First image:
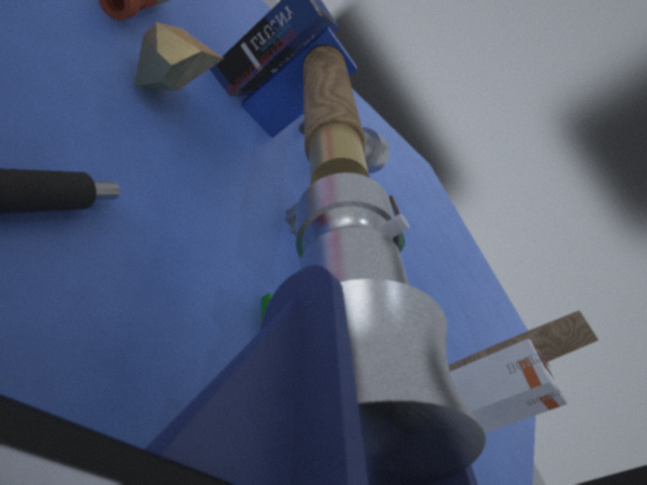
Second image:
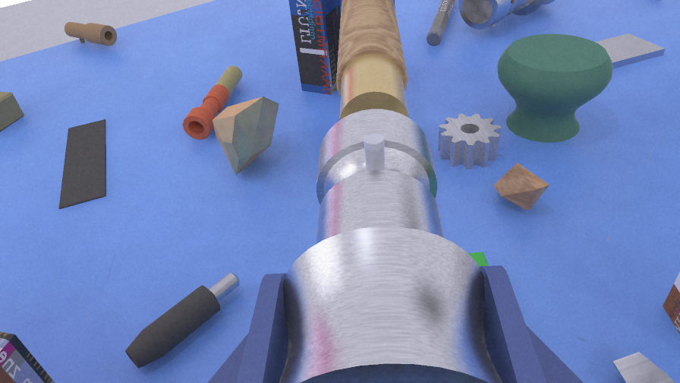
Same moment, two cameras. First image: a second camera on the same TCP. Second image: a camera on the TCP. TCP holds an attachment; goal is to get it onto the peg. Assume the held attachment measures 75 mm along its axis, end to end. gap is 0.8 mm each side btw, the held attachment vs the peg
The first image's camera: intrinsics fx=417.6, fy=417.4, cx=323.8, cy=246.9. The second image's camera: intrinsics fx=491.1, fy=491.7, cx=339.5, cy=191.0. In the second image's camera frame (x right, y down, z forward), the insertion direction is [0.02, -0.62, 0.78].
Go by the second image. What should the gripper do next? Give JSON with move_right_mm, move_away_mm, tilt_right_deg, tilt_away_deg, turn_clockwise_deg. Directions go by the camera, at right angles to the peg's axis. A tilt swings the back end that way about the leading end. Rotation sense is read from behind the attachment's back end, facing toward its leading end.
{"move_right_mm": 0.4, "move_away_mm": 0.0, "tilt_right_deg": 0, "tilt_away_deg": 0, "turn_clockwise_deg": 0}
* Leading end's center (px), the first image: (343, 213)
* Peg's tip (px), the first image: (340, 184)
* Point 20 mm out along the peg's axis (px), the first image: (344, 218)
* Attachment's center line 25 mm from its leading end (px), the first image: (350, 267)
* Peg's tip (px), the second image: (374, 123)
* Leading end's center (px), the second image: (374, 157)
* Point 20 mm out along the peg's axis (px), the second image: (376, 161)
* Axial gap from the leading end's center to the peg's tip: 17.8 mm
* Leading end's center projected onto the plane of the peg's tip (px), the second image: (372, 123)
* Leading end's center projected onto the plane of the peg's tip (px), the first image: (339, 183)
